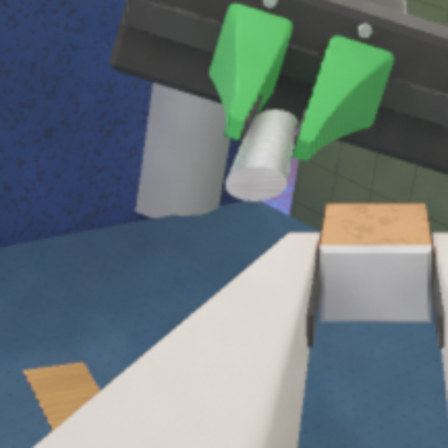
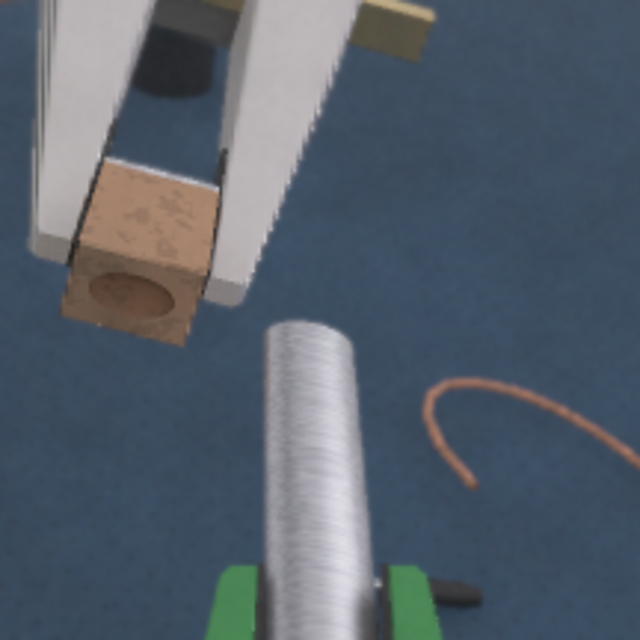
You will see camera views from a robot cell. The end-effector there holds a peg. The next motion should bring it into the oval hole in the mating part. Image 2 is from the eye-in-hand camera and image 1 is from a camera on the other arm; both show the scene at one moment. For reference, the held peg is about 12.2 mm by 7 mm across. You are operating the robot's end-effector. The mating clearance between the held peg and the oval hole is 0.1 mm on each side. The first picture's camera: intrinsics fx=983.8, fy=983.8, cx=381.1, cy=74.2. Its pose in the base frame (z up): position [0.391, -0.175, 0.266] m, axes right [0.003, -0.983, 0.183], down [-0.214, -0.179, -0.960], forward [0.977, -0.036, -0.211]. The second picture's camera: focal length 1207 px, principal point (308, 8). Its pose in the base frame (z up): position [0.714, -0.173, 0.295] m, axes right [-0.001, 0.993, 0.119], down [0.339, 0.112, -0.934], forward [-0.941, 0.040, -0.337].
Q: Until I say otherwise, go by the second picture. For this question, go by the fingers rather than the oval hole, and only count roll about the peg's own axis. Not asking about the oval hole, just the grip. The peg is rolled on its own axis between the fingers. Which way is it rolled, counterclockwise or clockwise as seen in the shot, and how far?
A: Clockwise, 19.5°
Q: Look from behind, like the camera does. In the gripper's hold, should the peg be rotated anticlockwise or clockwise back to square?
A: It should be rotated anticlockwise by 19.5 degrees.
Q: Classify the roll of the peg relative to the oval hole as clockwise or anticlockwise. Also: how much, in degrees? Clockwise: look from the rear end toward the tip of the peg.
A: Clockwise, 1.8 degrees
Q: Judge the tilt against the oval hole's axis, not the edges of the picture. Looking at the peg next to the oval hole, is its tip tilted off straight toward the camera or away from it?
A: Its tip is tilted off toward the camera.
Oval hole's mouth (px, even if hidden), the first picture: (376, 237)
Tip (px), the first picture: (256, 183)
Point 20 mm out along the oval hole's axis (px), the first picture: (376, 204)
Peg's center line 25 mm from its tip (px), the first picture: (264, 156)
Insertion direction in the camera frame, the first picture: [0.00, 0.18, -0.98]
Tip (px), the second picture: (309, 344)
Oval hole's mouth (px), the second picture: (131, 295)
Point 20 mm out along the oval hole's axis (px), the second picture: (109, 390)
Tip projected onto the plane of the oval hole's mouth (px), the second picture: (309, 296)
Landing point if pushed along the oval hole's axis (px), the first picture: (249, 199)
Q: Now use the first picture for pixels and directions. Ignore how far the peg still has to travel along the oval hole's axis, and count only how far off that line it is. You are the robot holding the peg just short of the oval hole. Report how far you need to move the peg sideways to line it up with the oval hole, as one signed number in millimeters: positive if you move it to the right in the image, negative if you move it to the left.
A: +24.9 mm
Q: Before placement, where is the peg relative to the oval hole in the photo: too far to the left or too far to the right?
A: It's too far to the left.
